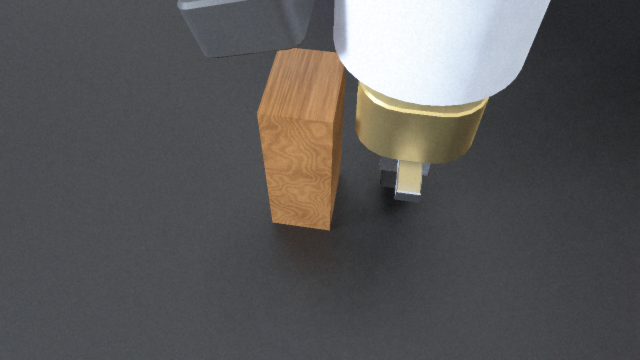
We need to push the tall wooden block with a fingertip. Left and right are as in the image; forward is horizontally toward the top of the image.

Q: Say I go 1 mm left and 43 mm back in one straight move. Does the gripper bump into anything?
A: No
